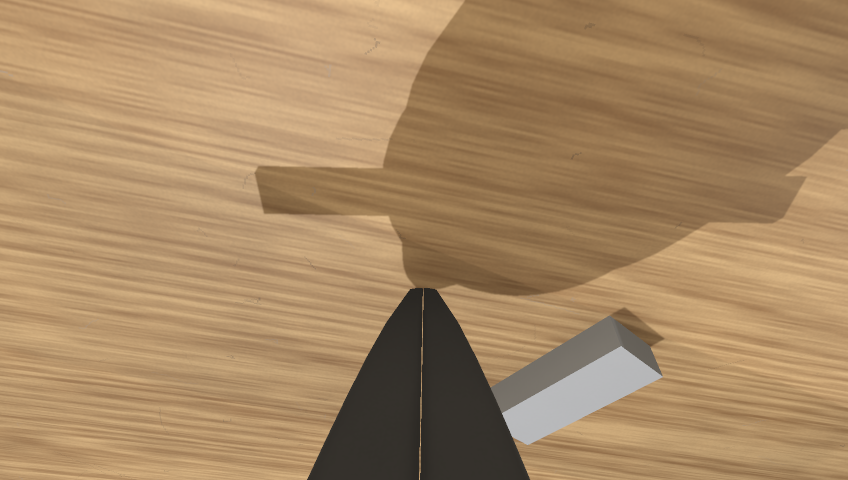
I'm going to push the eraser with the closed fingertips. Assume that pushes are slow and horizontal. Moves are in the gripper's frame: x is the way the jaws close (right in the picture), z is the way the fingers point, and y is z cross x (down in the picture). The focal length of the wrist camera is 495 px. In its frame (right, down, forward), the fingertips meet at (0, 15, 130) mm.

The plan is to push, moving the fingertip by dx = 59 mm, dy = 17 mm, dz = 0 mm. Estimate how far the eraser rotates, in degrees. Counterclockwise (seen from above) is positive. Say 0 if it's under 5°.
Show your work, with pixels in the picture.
The push goes from (423, 296) to (628, 342).
In the picture, it goes mostly right.
The center of mass is at (565, 385).
The push's line passes above the center of mass.
Pushing right, above the center of mass, turns it clockwise.
Answer: -23
